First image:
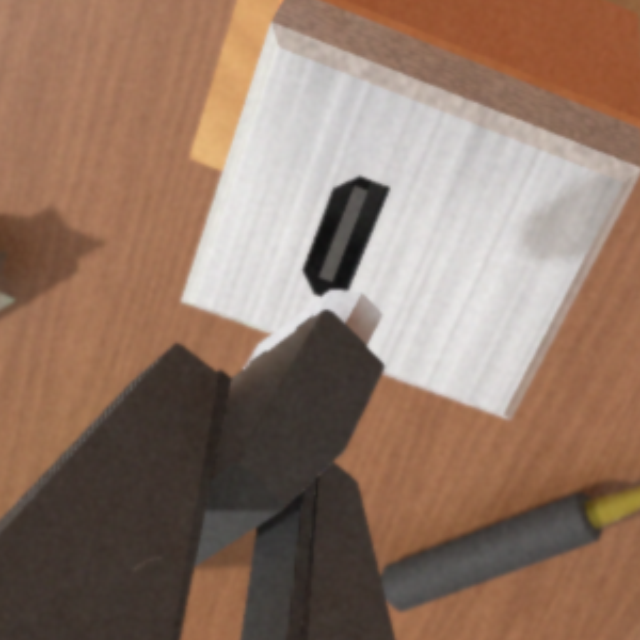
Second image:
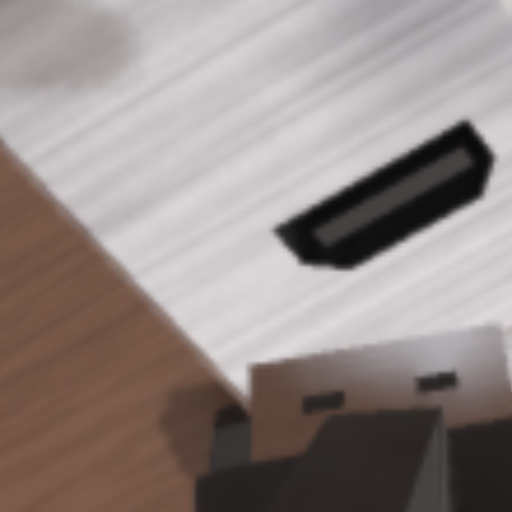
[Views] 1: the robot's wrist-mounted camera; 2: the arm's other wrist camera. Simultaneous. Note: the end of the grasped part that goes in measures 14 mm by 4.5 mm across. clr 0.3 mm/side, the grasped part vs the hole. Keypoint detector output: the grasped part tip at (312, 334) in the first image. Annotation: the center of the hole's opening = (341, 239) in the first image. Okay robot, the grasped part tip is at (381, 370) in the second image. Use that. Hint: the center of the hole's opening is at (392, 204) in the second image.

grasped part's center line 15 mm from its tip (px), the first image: (255, 433)
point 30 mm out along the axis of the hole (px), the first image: (287, 422)
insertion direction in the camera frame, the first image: [0.08, -0.57, 0.82]
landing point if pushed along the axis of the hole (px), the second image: (392, 205)
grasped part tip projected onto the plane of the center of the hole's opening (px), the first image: (341, 238)

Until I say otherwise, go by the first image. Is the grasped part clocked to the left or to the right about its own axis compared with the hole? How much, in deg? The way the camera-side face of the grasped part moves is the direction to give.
25.6° right

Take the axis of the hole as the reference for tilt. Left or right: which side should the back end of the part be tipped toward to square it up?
Right

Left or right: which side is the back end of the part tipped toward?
Left
